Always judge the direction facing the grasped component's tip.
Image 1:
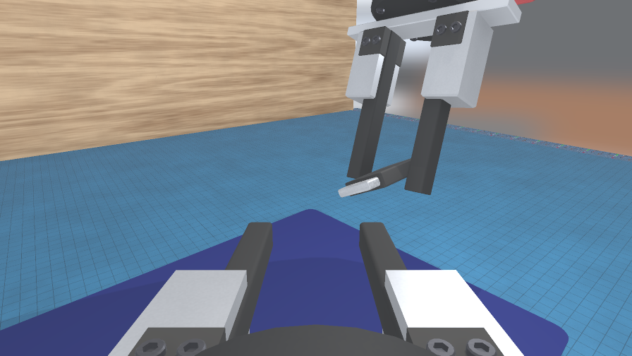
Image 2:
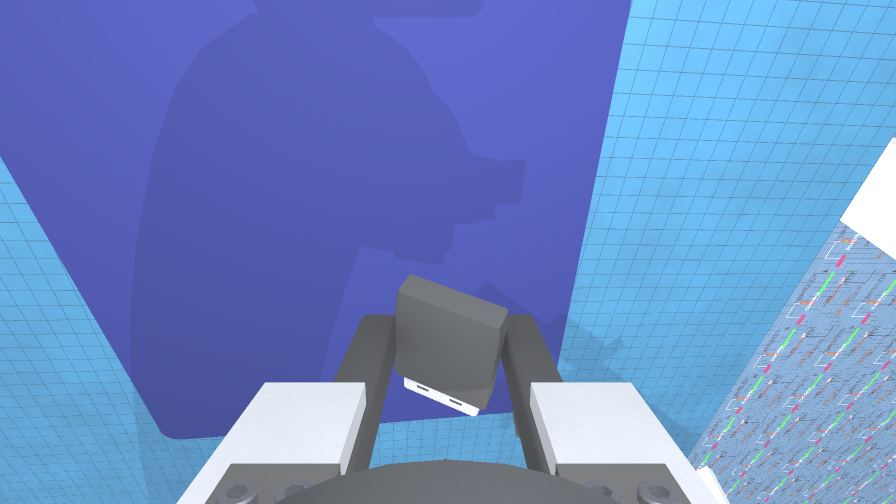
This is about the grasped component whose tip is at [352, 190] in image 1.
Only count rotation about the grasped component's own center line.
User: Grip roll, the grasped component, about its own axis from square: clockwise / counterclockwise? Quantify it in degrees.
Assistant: counterclockwise, 23°

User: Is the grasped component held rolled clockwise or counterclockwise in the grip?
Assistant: counterclockwise
